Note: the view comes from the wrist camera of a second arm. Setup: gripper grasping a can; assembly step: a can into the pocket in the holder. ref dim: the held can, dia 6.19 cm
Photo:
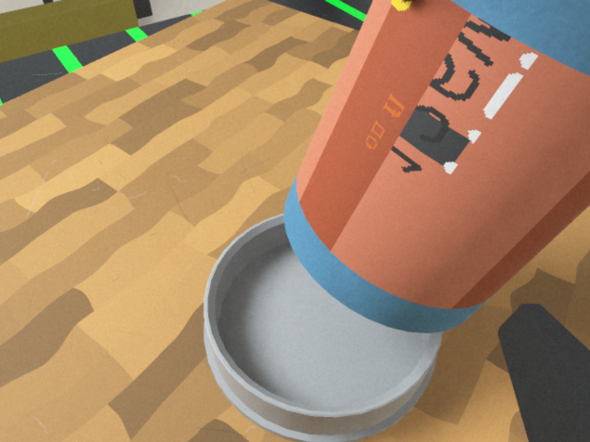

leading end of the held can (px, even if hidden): (381, 243)
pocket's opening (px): (323, 293)
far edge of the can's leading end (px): (384, 187)
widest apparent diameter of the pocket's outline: 220 px
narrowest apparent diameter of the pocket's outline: 187 px
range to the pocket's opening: 14.5 cm
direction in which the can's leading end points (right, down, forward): [-0.33, 0.68, 0.65]
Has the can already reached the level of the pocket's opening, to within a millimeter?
no
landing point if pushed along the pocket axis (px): (370, 283)
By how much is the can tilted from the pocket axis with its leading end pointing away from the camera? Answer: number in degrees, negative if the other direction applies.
-9
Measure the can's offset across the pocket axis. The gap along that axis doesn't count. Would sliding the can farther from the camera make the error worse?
Yes
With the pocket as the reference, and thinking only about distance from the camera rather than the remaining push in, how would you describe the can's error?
Further from the camera than the target
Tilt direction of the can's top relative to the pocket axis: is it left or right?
right
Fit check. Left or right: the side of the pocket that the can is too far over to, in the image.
Right
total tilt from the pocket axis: 19°
